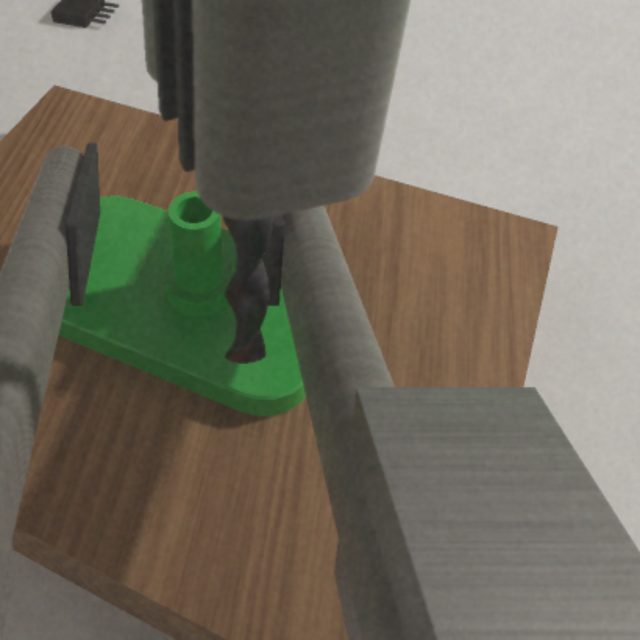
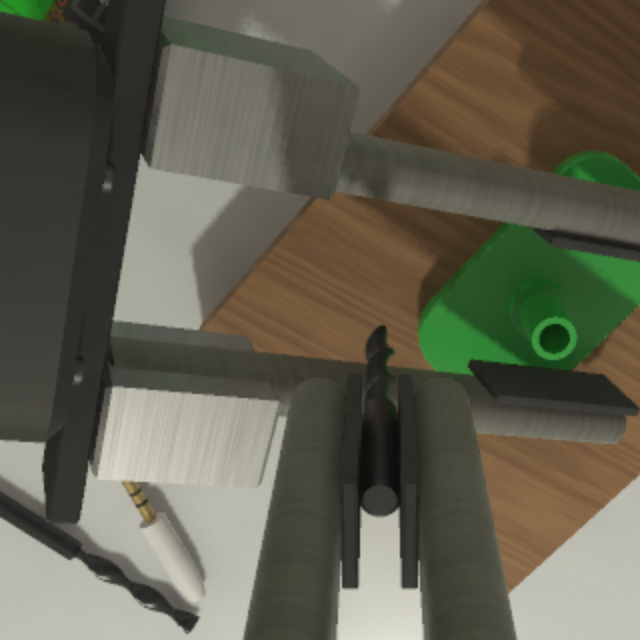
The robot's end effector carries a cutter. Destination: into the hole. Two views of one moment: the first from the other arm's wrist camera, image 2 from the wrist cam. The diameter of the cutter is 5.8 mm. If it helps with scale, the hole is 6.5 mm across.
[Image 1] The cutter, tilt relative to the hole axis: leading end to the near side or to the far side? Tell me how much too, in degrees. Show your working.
If it were straight, the cutter would be seen about 33° from end-on
It's seen about 33° from end-on
Its back end leans 33 - 33 = 0°
Answer: 0 deg
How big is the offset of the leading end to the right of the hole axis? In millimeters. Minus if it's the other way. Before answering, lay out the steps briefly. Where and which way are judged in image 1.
Leading end at (245, 355), hole at (194, 209)
Gap along the axis ≈ 7.9 mm
Pushed straight in, it lands at (245, 385)
Its miss has a component of 43.8 px right
Scale that way ≈ 6.11 px/mm
Offset = 43.8 / 6.11 = 7.2 mm
Answer: 7.2
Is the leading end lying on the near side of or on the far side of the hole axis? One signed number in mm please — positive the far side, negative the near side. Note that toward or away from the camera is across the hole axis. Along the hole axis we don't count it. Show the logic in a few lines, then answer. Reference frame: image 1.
Image 1: leading end at (245, 355), hole at (194, 209)
Image 2: leading end at (380, 338), hole at (554, 338)
Let g be the gap along the axis, d the offset away from image 1's camera, and s the offset to the right in image 1
s ≈ 7.2 mm
In image 1 it looks -20.8 mm out along the axis: 0.68 g + 0.73 d - 0.03 s = -20.8
In image 2 it looks -30.6 mm across the axis (right is positive): 0.72 d - 0.7 s = -30.6
Solving: g = 7.8 mm, d = -35.5 mm
Answer: -35.5
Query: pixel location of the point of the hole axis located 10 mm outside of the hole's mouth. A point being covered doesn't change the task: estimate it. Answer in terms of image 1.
(191, 170)
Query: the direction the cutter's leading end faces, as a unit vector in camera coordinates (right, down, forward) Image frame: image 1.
[0.05, 0.71, 0.70]
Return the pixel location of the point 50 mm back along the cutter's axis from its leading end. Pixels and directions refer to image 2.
(380, 439)
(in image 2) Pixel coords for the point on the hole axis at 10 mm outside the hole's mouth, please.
(562, 354)
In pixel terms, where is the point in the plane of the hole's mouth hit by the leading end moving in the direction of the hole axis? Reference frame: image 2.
(380, 326)
